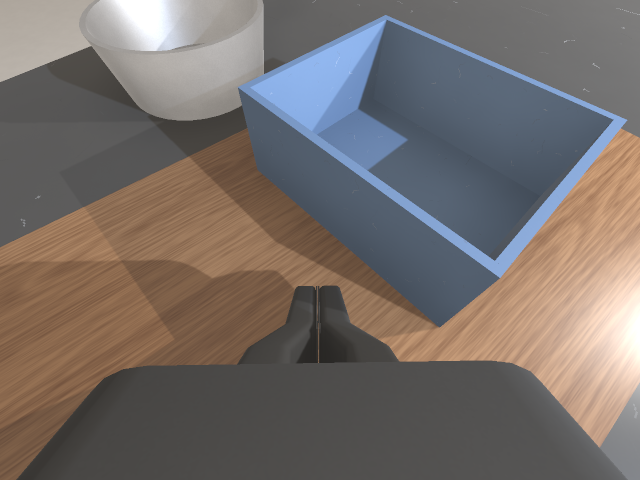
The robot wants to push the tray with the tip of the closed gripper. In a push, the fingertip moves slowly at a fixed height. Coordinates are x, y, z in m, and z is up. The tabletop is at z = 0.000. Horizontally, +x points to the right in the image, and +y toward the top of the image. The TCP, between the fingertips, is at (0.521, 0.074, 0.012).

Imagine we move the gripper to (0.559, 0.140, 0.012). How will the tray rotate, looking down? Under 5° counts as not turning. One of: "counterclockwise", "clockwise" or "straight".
straight

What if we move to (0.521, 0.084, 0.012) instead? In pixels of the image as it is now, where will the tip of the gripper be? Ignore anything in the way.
(317, 287)

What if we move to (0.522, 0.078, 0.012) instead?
(320, 300)

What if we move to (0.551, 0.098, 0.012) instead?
(384, 257)

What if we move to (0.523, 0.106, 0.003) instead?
(322, 251)

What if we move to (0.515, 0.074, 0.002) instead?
(303, 316)
